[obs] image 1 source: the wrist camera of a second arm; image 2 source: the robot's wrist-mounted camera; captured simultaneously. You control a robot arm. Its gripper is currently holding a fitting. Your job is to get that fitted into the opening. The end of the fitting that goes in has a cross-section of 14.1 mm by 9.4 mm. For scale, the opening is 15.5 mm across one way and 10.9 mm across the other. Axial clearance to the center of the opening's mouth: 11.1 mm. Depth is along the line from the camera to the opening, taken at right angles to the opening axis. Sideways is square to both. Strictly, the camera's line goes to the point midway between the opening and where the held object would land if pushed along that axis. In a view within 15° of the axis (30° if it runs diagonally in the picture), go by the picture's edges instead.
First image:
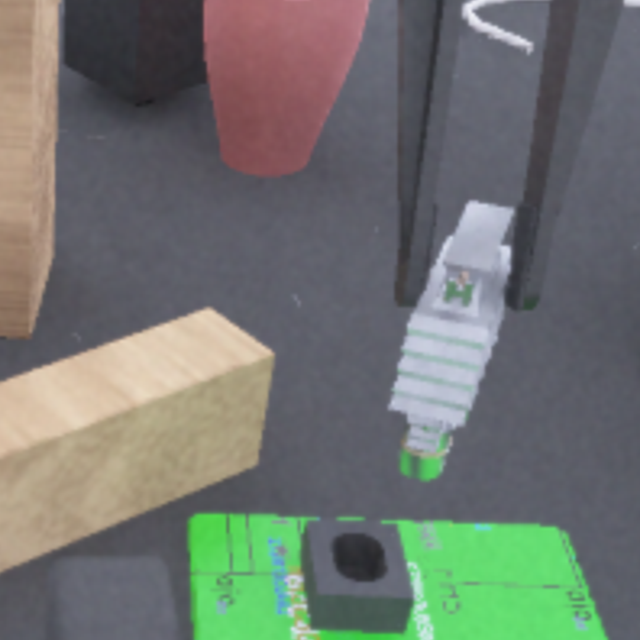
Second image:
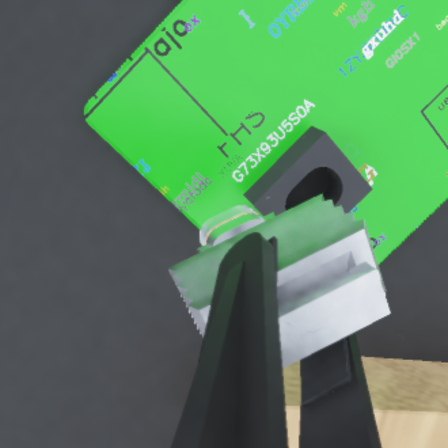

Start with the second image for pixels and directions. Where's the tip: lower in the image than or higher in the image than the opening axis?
Lower

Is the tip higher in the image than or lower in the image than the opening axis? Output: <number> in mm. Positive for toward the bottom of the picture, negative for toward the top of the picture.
3.2

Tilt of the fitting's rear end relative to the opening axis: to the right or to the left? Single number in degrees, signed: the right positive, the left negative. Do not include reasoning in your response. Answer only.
2

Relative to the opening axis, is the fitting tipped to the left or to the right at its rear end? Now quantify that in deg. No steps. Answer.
2° right

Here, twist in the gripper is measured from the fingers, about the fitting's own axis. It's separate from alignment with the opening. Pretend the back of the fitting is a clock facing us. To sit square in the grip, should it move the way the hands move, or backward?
It should move backward, 21°.

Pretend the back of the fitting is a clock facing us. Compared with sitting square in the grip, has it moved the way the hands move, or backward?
It has moved the way the hands move, 21°.

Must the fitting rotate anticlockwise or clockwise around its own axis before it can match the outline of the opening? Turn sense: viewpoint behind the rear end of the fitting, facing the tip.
Anticlockwise

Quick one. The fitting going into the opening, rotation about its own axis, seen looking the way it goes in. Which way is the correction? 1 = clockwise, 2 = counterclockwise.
2
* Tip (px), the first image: (421, 459)
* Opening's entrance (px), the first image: (359, 556)
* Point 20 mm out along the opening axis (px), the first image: (377, 481)
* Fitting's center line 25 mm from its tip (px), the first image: (446, 361)
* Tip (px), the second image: (229, 230)
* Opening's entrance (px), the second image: (314, 196)
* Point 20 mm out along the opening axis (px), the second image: (344, 219)
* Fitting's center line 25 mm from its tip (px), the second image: (262, 266)
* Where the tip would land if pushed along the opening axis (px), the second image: (219, 216)
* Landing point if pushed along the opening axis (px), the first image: (410, 500)
